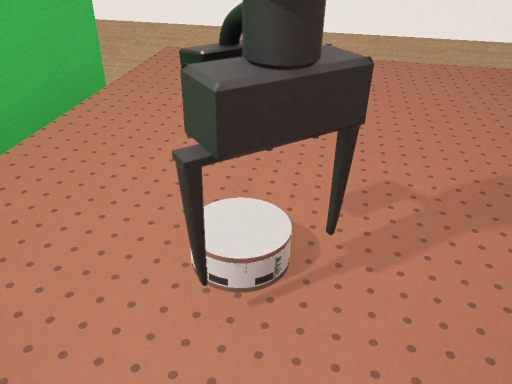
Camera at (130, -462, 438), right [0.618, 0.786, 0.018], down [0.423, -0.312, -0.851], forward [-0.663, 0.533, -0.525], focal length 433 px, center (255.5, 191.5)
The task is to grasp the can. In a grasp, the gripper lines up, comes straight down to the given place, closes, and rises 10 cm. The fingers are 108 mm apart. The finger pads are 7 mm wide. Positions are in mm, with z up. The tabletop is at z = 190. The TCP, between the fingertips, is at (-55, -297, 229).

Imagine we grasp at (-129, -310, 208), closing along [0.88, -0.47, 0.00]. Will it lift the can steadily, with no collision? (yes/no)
no
